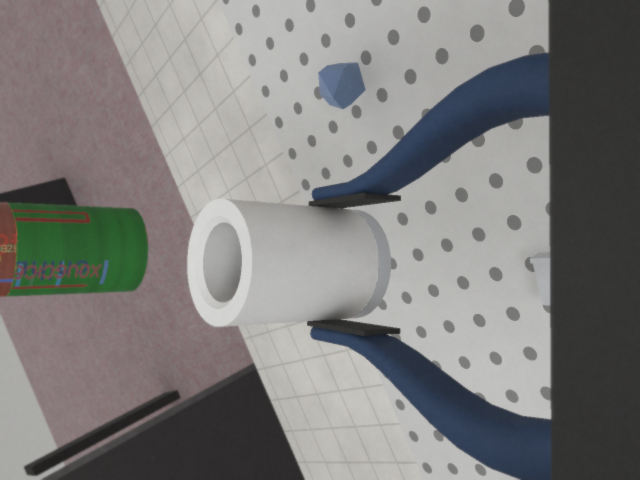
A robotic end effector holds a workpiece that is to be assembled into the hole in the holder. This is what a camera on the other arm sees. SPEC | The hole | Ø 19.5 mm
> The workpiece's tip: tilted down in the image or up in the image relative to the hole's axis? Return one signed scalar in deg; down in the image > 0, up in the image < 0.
-1
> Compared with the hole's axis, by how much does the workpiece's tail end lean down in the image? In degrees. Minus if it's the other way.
+1
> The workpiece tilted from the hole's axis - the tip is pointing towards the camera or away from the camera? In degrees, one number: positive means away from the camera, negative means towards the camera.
0
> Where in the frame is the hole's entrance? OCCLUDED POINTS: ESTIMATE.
(217, 262)
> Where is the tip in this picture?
(132, 249)
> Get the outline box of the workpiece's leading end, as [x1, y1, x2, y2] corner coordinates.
[116, 208, 149, 291]
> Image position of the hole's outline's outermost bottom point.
(216, 302)
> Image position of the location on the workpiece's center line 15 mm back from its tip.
(61, 249)
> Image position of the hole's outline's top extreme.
(218, 222)
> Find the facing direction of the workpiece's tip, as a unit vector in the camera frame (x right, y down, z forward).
[0.78, 0.02, 0.63]
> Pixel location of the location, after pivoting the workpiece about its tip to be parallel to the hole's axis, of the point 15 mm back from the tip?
(61, 248)
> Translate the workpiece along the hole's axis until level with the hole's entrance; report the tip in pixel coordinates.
(219, 251)
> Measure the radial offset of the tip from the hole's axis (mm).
3
